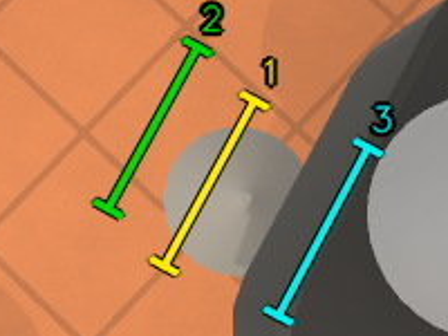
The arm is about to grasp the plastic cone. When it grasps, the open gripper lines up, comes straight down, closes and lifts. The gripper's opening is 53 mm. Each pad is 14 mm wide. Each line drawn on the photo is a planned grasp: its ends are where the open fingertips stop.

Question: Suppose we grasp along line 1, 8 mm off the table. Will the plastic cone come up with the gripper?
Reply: No
